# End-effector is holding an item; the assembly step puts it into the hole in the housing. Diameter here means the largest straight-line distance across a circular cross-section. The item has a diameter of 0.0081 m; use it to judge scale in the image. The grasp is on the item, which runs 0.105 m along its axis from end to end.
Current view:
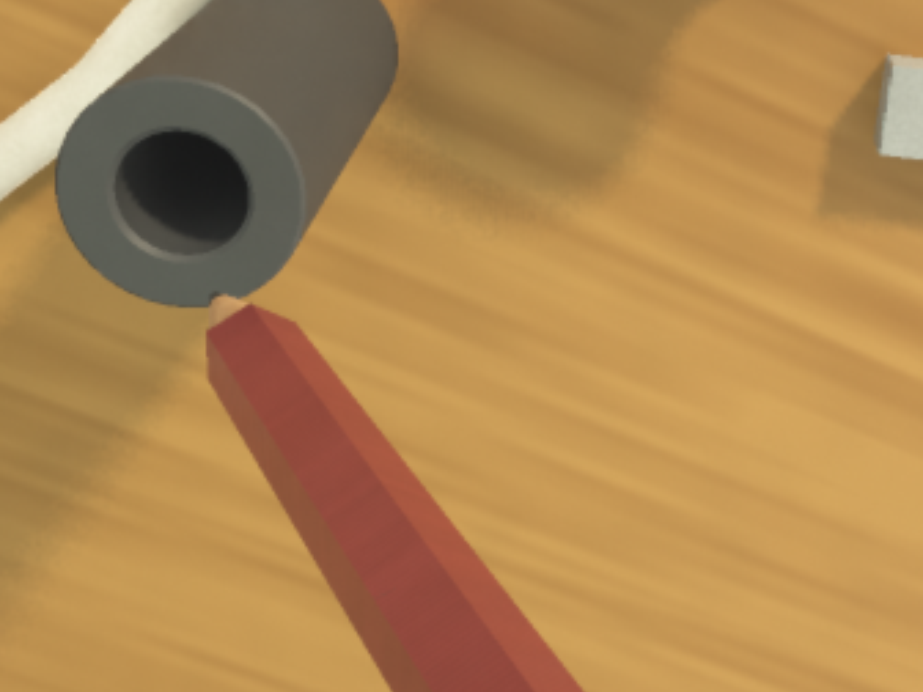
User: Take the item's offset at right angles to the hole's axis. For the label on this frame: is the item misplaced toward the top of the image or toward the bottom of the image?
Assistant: Bottom
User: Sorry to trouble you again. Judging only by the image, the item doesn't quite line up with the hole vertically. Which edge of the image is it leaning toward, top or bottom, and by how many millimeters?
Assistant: Bottom, 8 mm
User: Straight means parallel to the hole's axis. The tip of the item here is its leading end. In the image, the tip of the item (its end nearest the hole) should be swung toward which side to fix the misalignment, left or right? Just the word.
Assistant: right
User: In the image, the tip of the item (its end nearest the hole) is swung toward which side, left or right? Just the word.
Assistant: left
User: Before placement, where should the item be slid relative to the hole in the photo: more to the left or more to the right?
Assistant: It should be slid more to the left.
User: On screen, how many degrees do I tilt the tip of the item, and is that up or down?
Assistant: 2°, up
